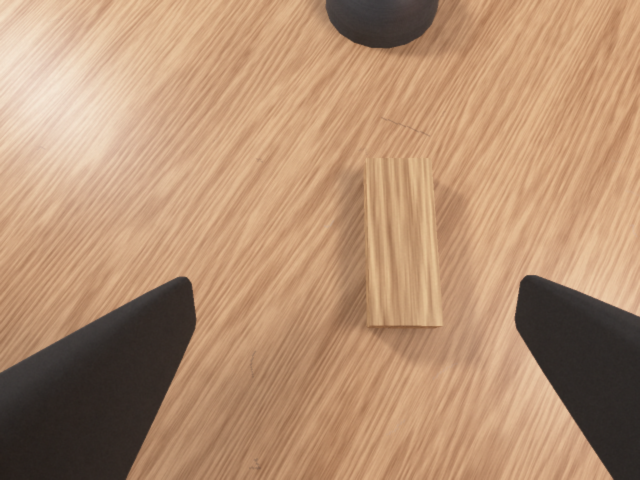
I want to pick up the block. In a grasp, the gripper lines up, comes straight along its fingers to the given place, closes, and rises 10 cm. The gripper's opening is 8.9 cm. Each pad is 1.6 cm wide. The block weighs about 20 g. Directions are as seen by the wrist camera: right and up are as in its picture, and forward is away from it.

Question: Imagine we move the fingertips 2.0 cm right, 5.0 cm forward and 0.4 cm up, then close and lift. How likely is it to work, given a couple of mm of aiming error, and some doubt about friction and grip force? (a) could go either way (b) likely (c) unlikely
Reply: c

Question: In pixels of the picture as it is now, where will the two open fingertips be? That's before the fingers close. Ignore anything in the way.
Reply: (283, 272) and (507, 271)

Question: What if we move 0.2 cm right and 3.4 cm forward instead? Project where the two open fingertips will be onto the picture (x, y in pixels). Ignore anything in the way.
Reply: (229, 287) and (477, 286)

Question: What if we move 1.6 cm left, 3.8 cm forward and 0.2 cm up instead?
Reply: (183, 280) and (424, 278)

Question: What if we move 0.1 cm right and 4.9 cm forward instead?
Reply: (234, 283) and (459, 282)

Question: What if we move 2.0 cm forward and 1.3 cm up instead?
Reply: (213, 252) and (486, 250)

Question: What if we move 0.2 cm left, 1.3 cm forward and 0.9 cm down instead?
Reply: (199, 323) and (489, 322)

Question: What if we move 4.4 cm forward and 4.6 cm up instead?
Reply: (229, 165) and (461, 162)
